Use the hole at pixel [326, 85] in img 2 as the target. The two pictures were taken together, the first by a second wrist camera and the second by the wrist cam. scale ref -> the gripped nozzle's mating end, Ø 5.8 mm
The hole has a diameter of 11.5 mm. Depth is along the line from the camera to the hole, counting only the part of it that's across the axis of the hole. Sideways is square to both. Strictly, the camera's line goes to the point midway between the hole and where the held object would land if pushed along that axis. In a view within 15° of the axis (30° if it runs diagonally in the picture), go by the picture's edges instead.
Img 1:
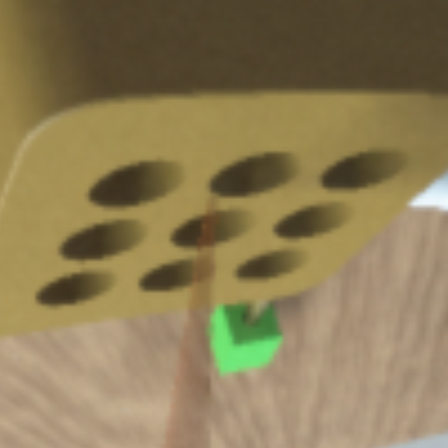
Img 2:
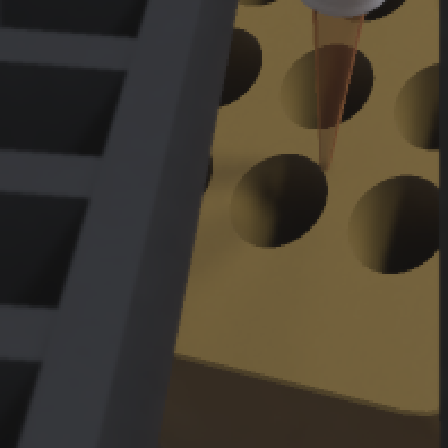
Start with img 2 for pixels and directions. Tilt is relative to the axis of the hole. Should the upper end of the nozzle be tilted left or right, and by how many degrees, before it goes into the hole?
Left, 15 degrees
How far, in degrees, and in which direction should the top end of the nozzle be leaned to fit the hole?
15° to the left
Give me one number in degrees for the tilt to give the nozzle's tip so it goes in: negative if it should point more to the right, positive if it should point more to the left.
-15°
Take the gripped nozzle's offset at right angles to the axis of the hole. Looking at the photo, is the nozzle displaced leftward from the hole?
Yes
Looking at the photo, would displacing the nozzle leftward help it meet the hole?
No
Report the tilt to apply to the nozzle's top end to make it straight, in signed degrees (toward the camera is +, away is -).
-14°
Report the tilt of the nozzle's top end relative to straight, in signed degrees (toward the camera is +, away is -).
+14°
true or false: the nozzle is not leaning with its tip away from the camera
false
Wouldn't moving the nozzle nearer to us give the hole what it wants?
No
